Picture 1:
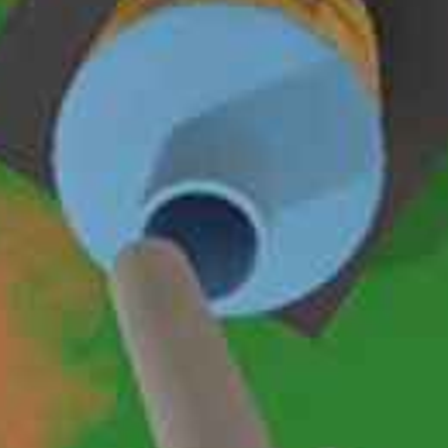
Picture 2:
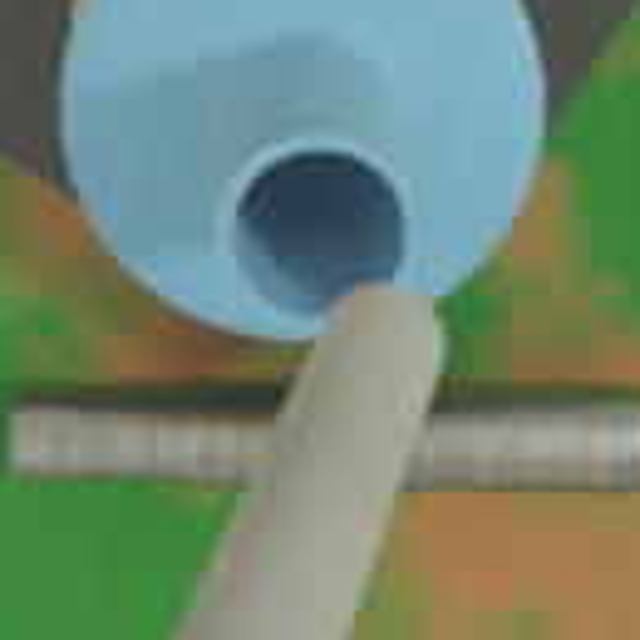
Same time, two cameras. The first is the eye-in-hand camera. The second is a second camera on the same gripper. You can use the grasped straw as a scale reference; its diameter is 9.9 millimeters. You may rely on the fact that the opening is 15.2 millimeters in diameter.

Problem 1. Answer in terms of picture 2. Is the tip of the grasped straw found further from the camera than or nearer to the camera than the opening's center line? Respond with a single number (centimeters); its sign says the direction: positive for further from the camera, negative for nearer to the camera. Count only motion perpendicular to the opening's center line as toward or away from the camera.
+0.34

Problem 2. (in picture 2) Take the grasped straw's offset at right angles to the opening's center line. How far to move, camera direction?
3.4 mm toward the camera.

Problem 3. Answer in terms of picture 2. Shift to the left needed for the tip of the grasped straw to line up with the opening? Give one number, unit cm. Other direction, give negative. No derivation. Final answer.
+0.39

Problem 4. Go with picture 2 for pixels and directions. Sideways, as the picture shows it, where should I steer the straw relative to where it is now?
Further left

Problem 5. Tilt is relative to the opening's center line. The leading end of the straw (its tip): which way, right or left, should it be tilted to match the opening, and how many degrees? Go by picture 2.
Left, 13.5°

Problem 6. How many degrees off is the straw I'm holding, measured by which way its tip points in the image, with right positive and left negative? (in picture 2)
13.5°

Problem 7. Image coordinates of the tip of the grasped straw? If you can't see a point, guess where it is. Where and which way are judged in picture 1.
[149, 277]

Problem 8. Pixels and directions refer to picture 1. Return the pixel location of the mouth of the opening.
[199, 247]

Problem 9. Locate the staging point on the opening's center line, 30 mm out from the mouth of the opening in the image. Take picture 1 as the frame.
[177, 341]

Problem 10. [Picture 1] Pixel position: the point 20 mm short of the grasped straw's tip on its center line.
[173, 340]

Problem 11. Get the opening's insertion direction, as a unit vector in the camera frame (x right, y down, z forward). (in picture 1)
[-0.03, -0.30, 0.95]

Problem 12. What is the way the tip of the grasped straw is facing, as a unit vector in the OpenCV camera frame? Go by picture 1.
[-0.26, -0.28, 0.92]

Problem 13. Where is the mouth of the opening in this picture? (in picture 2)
[319, 234]

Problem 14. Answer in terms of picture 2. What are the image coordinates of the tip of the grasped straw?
[383, 342]

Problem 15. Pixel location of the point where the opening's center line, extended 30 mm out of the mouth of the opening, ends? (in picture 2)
[338, 376]

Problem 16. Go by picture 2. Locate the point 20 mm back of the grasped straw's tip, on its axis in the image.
[338, 452]

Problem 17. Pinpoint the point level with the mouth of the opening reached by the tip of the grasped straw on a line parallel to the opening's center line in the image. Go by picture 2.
[369, 264]

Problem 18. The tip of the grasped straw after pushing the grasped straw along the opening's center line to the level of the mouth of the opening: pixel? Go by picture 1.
[164, 228]

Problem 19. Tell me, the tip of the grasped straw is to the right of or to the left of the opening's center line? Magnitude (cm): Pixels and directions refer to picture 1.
0.50 cm left

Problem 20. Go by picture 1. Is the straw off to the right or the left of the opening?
It's off to the left.

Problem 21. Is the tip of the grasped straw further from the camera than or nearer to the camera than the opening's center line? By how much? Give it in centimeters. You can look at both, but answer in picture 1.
0.13 cm nearer
